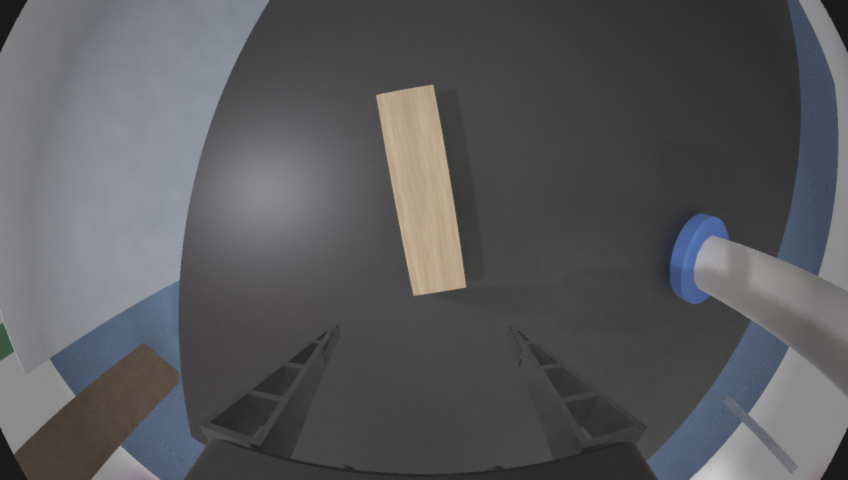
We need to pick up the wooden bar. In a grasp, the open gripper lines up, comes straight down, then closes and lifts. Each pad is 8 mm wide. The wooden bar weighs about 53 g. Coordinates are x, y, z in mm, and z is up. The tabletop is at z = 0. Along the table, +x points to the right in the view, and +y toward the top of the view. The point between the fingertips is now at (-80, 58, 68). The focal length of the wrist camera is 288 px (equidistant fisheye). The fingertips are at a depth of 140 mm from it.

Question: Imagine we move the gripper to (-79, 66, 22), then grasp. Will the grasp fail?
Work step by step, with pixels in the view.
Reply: Open fingertips: (358, 283) and (490, 283)
Their height above the table: 22 mm
Way in: clear.
Between the pads: nothing. They close 3 mm short of it.
Answer: Yes
